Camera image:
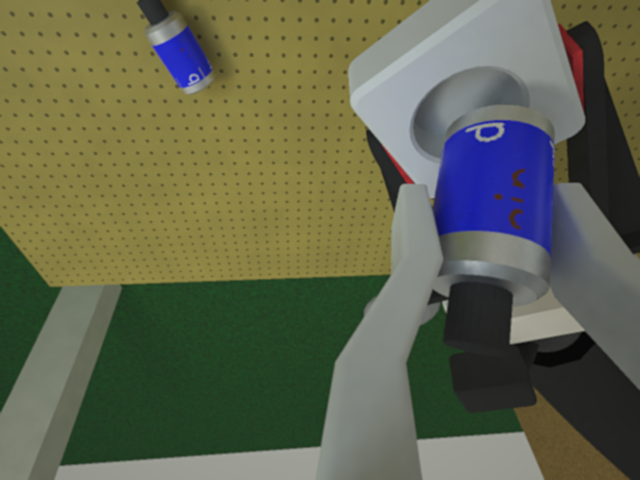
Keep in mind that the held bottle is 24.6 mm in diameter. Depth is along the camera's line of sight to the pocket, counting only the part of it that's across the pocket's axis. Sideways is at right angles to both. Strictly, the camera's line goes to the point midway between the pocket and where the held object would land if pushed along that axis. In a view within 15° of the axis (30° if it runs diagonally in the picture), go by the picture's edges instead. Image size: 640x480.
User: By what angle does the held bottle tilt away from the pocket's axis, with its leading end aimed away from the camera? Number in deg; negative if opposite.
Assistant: -6
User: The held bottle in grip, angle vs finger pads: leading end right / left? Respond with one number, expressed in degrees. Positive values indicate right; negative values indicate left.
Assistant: 14
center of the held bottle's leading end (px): (496, 134)
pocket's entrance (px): (467, 121)
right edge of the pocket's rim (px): (523, 94)
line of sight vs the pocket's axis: 39 degrees
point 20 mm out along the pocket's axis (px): (487, 174)
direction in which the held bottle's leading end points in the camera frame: [0.25, -0.91, 0.34]
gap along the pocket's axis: 5.7 mm
